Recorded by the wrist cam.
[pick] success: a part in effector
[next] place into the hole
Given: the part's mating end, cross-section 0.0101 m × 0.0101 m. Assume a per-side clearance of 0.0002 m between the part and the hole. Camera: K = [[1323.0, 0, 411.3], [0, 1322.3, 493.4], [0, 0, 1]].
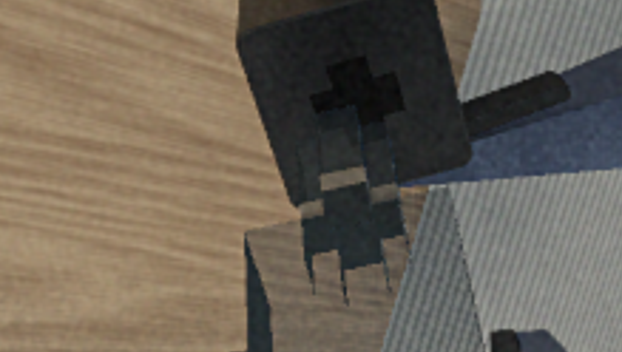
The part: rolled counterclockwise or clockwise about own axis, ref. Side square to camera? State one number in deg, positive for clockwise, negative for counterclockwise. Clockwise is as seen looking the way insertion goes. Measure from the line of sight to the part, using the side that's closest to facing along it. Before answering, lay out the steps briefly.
Across its leading end, its midline runs from [302, 157] to [387, 138]
Square to the camera, that would run from [301, 153] to [388, 142]
So it's rolled about 7° counterclockwise
=> -7
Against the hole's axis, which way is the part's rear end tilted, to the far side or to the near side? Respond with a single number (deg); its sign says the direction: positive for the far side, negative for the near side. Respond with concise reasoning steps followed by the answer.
If it were straight, the part would be seen about 24° from end-on
It's seen about 32° from end-on
Its rear end leans 32 - 24 = 8° to the far side, so its leading end points to the near side
=> 8
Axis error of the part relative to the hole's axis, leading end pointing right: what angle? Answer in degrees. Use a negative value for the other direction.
-2
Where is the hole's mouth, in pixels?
[357, 102]
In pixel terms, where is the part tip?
[344, 147]
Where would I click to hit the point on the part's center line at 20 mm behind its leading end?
[358, 257]
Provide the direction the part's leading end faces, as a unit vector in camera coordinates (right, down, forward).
[-0.10, -0.73, 0.68]
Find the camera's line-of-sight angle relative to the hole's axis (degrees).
23°
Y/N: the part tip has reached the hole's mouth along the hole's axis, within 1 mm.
No
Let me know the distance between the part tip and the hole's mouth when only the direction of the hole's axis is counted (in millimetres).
12.2 mm
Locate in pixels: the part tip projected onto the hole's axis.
[362, 146]
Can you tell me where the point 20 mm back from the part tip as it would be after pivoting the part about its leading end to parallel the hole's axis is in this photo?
[350, 234]
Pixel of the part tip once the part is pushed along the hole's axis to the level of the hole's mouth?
[341, 103]
